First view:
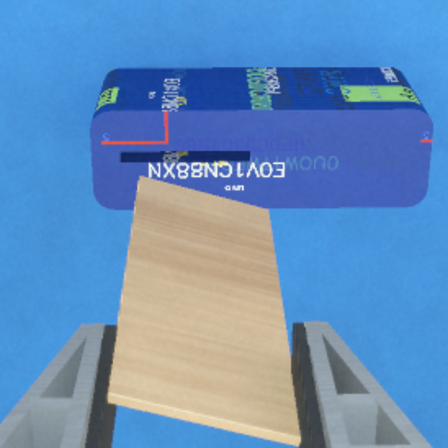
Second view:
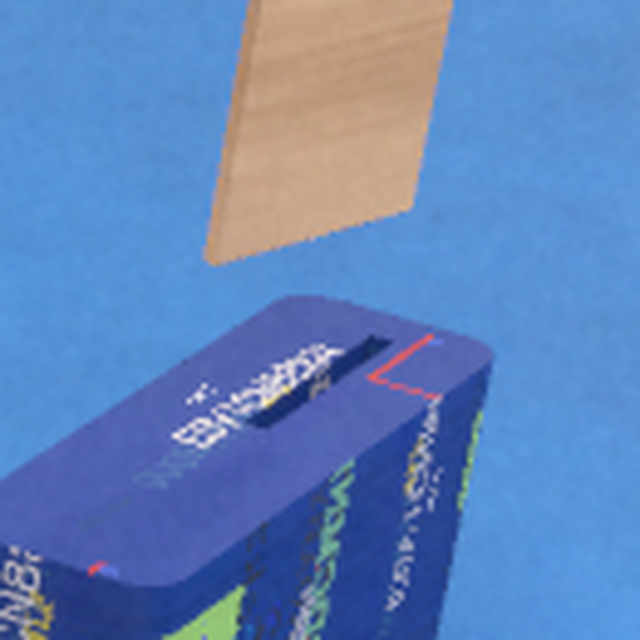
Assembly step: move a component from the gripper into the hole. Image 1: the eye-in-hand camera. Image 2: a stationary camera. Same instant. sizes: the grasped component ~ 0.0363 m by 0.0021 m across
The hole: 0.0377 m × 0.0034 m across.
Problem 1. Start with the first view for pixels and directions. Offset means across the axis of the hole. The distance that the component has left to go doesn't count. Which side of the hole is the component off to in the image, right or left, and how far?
Right, 5 mm

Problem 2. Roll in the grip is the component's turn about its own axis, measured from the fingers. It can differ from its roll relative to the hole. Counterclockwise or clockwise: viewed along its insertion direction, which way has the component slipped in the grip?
It has slipped clockwise in the grip.

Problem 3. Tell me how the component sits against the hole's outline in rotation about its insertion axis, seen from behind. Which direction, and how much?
Clockwise, 17 degrees

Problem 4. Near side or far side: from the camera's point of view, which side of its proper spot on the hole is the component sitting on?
Far side

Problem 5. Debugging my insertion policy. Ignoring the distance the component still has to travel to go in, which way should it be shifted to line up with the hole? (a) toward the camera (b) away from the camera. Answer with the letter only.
a
